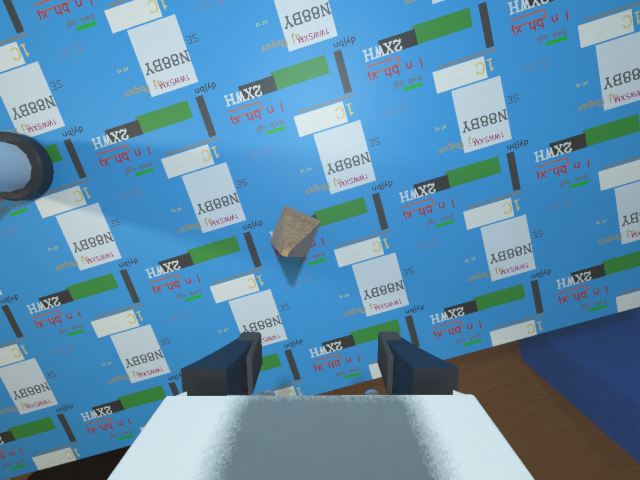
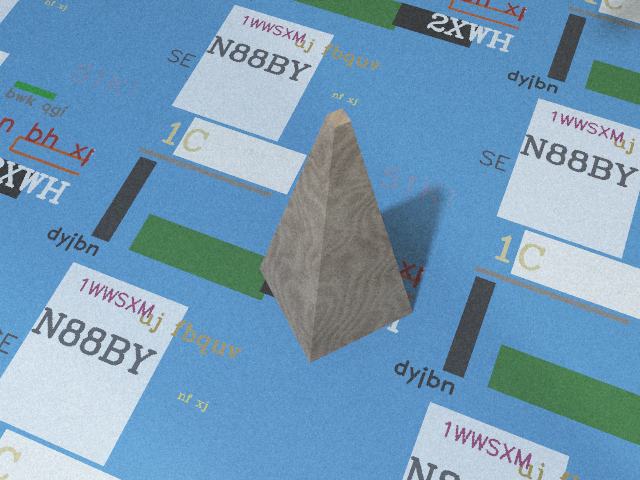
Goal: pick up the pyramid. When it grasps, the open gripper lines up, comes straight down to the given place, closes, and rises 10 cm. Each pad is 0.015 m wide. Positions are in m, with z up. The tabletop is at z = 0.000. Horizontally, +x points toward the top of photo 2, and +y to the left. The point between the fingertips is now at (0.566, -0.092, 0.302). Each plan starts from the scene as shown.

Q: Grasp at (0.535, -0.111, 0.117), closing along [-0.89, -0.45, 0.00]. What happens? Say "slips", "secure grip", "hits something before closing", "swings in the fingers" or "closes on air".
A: secure grip

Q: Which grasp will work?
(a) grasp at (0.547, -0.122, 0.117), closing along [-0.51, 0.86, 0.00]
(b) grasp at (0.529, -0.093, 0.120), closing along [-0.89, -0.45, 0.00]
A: (a)

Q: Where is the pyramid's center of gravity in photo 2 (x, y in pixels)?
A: (335, 253)
